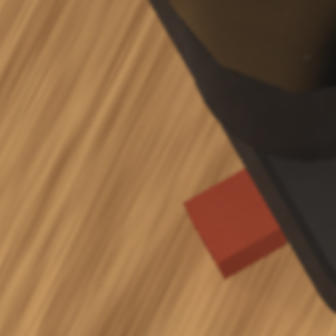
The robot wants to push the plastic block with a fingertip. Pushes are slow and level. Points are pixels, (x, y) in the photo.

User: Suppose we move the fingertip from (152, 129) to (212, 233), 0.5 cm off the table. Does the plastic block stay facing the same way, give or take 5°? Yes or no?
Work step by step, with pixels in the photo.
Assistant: In the photo, it goes mostly down.
The center of mass is at (236, 224). Projected to the push's height, it's at (238, 232).
The push's line passes left of the center of mass.
Pushing down, left of the center of mass, turns it counterclockwise.
Answer: No
